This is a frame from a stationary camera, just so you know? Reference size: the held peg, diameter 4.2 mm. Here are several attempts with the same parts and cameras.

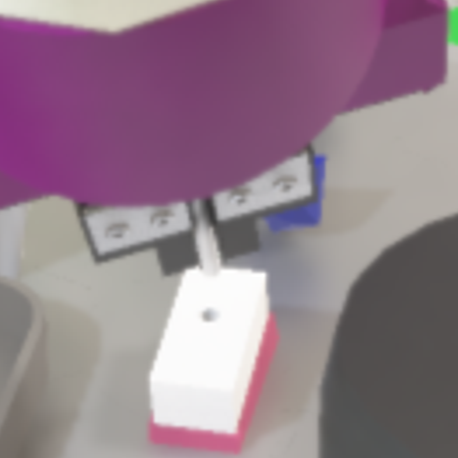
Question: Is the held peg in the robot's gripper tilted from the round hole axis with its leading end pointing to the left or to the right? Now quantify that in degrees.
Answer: Right, 4°
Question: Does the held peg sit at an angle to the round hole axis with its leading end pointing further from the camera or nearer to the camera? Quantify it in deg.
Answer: Further, 24°
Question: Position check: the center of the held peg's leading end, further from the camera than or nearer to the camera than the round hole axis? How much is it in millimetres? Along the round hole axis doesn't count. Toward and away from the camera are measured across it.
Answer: Nearer, 5 mm
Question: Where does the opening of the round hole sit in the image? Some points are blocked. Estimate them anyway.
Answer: (209, 314)
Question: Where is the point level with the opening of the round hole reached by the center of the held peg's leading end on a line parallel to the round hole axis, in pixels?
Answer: (215, 331)
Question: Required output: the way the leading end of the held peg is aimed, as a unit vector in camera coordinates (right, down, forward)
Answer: [0.13, 0.40, 0.91]
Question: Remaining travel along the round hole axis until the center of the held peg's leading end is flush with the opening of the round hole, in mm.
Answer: 18 mm

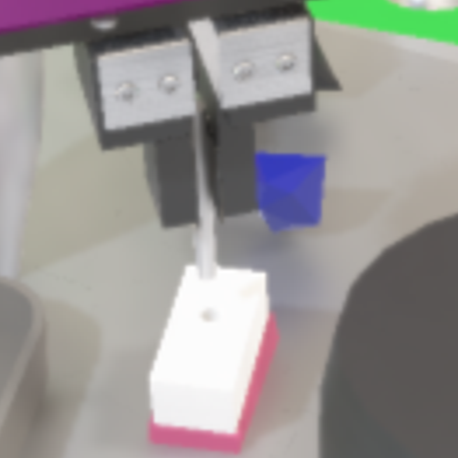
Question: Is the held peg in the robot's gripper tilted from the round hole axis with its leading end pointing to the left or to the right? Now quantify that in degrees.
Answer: 0°
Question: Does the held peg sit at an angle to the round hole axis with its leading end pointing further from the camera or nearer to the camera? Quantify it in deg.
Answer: 0°
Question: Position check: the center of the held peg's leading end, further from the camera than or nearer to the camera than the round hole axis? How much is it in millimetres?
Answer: 0 mm
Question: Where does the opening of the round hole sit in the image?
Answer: (209, 314)
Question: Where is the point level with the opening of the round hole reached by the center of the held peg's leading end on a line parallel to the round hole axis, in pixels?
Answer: (209, 314)
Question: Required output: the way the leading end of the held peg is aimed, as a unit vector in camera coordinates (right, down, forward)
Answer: [0.08, 0.74, 0.66]
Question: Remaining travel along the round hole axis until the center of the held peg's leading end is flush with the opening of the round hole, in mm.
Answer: 11 mm

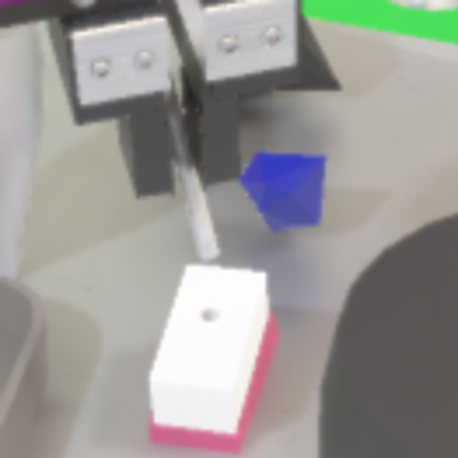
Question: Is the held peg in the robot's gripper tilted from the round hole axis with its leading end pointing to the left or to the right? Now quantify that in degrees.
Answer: Right, 10°
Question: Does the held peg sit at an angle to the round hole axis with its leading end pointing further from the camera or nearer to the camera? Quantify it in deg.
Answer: Nearer, 15°
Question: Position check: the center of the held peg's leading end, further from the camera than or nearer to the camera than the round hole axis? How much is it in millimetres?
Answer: Nearer, 3 mm
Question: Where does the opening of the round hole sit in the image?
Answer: (209, 314)
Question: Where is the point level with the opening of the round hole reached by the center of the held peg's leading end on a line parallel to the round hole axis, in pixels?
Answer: (214, 323)
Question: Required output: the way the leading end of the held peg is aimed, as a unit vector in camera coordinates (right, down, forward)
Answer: [0.25, 0.87, 0.43]
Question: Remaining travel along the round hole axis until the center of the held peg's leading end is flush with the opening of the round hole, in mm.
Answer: 20 mm

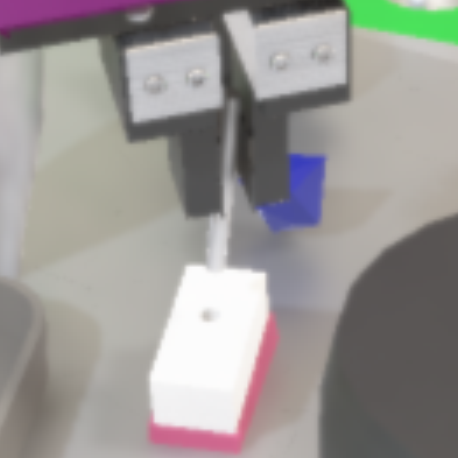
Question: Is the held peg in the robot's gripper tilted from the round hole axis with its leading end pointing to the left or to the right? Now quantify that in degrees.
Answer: Left, 7°
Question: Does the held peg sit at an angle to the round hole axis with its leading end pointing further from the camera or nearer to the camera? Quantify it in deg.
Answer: Nearer, 2°
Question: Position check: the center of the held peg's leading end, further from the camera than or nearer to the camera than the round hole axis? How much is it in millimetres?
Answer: Further, 2 mm
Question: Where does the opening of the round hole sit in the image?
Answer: (209, 314)
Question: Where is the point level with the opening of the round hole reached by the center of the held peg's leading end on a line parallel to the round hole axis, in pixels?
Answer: (218, 308)
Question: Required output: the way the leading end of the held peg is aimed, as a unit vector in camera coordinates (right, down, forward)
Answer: [-0.05, 0.77, 0.64]
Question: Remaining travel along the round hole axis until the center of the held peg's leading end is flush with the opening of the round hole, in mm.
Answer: 12 mm

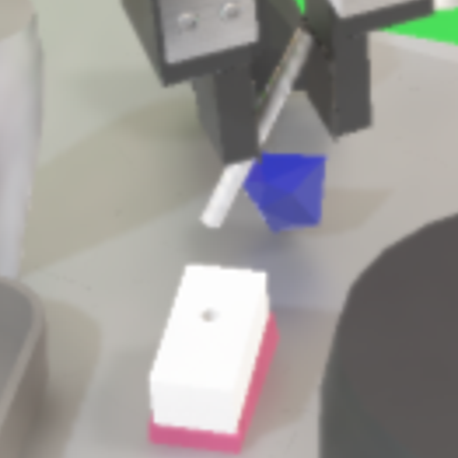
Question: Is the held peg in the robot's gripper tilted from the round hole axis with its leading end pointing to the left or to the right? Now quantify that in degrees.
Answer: Left, 28°
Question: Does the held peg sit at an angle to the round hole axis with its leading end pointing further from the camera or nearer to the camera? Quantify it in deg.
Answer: Nearer, 14°
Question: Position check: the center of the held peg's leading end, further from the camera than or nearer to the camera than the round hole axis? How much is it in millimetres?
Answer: Nearer, 5 mm
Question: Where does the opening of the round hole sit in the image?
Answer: (209, 314)
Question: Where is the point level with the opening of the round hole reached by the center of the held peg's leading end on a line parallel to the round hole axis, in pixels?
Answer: (218, 330)
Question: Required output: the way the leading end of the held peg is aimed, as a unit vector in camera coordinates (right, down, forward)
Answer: [-0.40, 0.81, 0.43]
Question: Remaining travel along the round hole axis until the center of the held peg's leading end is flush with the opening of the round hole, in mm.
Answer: 31 mm

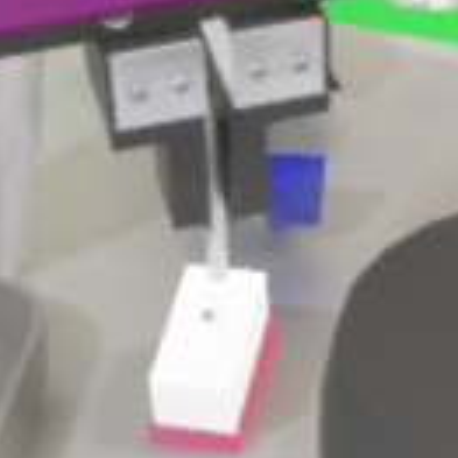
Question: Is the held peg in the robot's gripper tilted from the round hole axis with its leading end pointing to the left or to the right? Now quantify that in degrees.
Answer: 0°
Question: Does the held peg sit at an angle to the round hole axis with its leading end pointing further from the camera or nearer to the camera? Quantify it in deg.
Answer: 0°
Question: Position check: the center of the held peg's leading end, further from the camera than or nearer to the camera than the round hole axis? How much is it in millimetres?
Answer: Nearer, 3 mm
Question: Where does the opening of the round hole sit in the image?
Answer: (209, 314)
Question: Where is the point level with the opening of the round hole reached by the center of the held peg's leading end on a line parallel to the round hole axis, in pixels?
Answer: (221, 323)
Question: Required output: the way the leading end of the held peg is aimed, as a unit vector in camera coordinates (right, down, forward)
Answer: [0.08, 0.74, 0.66]
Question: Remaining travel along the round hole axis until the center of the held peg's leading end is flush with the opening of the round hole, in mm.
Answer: 14 mm

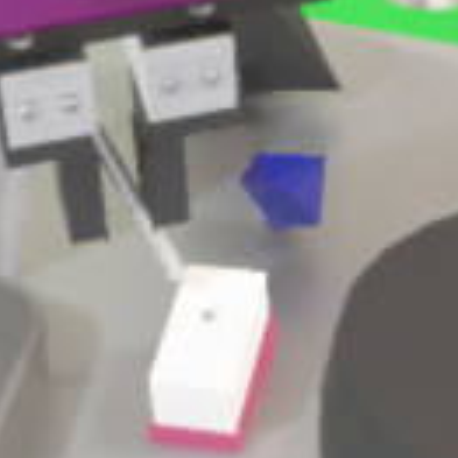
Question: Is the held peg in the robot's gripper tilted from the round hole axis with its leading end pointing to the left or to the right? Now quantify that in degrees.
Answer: Right, 19°
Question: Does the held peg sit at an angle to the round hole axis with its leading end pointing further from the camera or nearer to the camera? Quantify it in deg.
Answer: Further, 2°
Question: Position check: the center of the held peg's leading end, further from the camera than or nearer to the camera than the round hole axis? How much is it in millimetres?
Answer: Further, 7 mm
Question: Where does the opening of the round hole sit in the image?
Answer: (209, 314)
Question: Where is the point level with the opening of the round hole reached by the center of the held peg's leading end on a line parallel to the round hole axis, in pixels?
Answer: (179, 295)
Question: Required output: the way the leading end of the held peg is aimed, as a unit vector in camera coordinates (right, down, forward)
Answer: [0.40, 0.66, 0.64]
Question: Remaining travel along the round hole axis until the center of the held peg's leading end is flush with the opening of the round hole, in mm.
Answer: 6 mm
